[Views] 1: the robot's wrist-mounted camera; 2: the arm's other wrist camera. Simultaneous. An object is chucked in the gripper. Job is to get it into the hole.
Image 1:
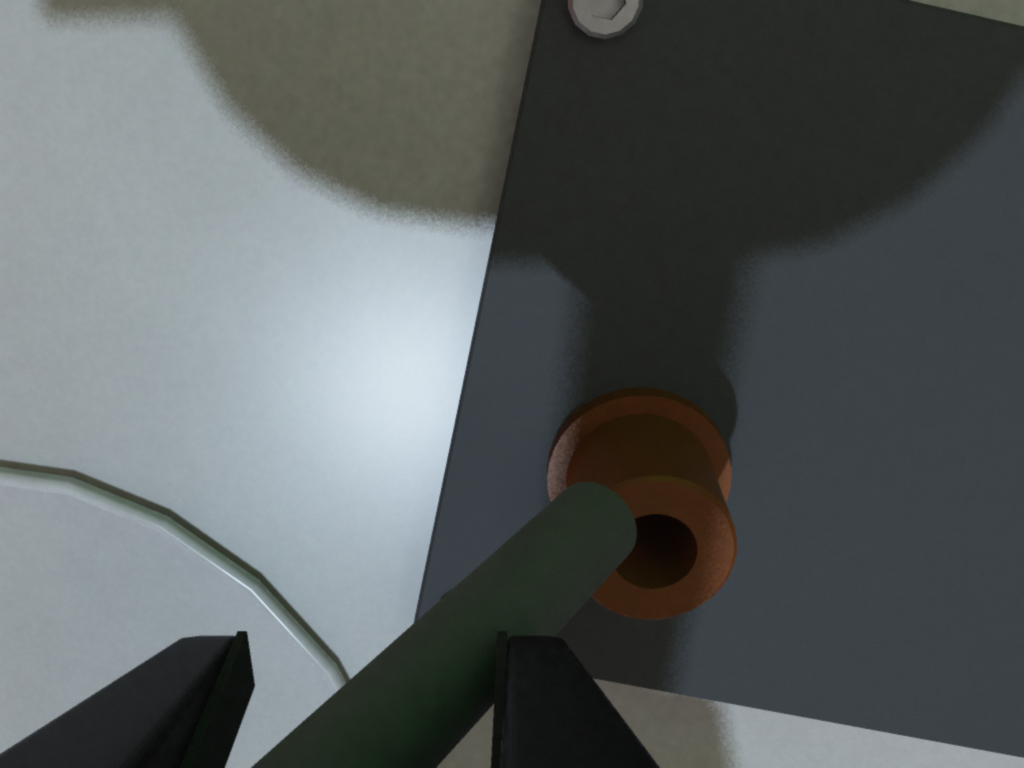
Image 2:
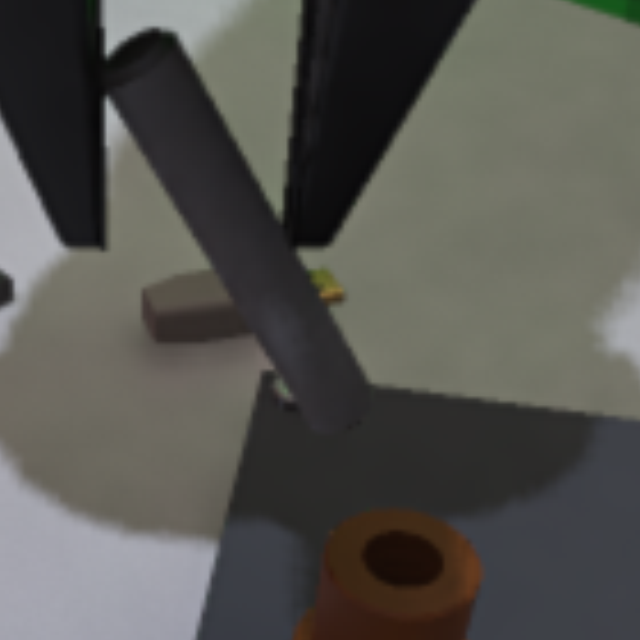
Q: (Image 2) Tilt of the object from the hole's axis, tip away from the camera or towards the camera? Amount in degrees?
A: 9° away
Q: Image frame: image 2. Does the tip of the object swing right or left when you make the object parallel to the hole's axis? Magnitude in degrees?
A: 29° left
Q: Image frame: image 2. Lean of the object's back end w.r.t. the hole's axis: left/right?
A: Left
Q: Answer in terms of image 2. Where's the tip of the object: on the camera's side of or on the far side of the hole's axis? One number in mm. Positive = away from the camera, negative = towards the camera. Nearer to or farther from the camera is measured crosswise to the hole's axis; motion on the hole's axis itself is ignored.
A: 7.8
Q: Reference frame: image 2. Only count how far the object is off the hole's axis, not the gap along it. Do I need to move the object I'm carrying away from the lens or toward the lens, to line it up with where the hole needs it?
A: I need to move it toward the lens.
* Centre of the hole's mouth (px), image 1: (654, 551)
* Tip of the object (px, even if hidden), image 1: (600, 518)
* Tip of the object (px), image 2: (344, 412)
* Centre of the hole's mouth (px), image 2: (402, 558)
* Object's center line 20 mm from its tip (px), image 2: (255, 260)
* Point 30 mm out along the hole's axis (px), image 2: (456, 300)
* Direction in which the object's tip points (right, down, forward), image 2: [0.50, 0.63, 0.60]
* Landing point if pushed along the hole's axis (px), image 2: (332, 493)
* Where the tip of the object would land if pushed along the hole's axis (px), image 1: (593, 459)
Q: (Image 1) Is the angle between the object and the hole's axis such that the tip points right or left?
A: Right
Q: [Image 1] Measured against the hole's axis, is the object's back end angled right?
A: No
